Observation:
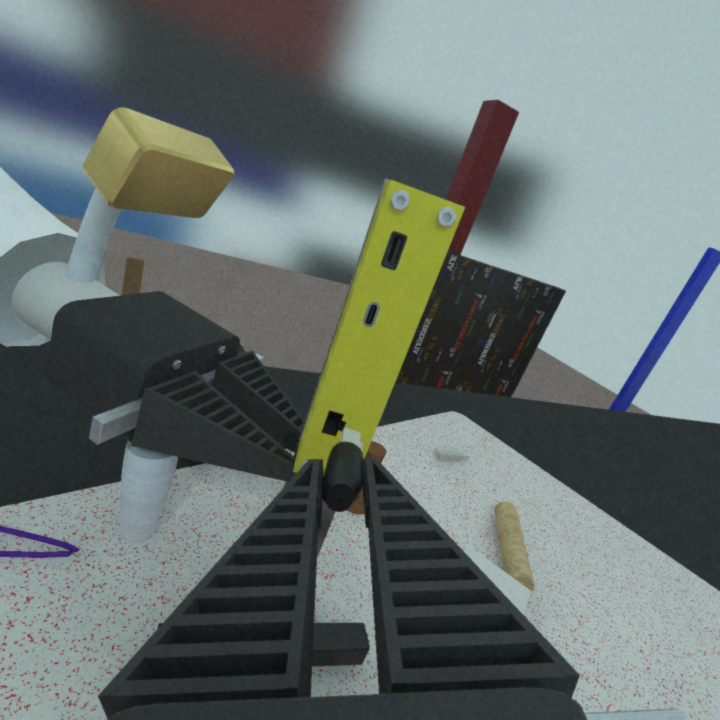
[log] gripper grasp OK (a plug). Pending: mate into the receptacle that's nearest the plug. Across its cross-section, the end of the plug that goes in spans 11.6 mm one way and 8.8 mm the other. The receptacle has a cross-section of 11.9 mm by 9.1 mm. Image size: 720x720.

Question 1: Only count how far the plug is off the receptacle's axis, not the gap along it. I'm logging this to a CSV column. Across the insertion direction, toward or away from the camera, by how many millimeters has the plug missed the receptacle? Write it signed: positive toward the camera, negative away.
5.3
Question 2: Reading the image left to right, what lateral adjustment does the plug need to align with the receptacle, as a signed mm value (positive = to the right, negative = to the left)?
-6.3 mm
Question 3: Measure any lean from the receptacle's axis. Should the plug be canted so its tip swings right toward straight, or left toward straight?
Left
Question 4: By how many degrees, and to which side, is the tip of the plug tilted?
3.4° to the right
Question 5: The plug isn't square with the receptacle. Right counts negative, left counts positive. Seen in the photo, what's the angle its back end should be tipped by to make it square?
-3.4°
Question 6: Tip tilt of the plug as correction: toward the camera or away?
As correction, the tip should be tilted 10.0° toward the camera.
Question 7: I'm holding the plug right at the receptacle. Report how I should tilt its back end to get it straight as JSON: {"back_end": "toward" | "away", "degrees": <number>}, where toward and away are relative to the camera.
{"back_end": "away", "degrees": 10.0}
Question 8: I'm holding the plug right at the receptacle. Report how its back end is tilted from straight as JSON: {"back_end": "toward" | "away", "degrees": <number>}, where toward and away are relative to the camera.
{"back_end": "toward", "degrees": 10.0}
